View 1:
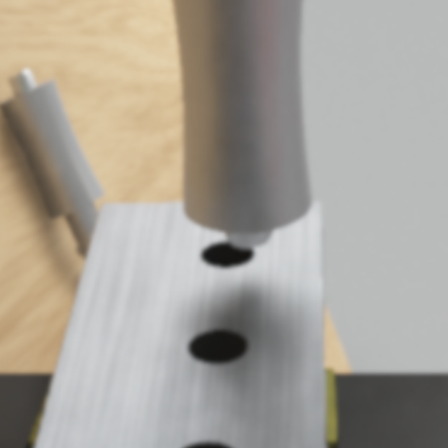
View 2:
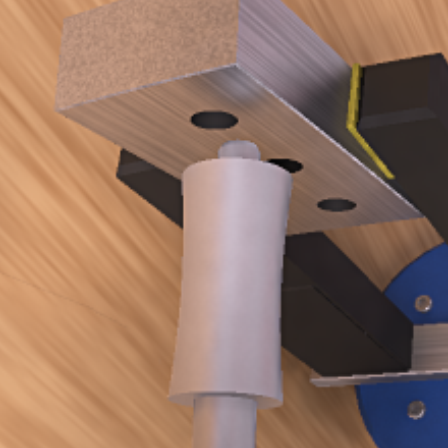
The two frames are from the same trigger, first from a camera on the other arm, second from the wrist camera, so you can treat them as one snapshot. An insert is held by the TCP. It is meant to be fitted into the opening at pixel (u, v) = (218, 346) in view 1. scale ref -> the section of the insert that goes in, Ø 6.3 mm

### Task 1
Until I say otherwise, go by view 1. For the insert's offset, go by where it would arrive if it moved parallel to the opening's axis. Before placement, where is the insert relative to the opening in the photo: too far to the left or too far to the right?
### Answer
It's too far to the right.
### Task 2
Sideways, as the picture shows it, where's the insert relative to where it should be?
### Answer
Too far right
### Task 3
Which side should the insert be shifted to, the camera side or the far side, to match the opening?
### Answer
The camera side, 18 mm.
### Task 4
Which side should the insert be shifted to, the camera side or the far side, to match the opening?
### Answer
The camera side, 18 mm.
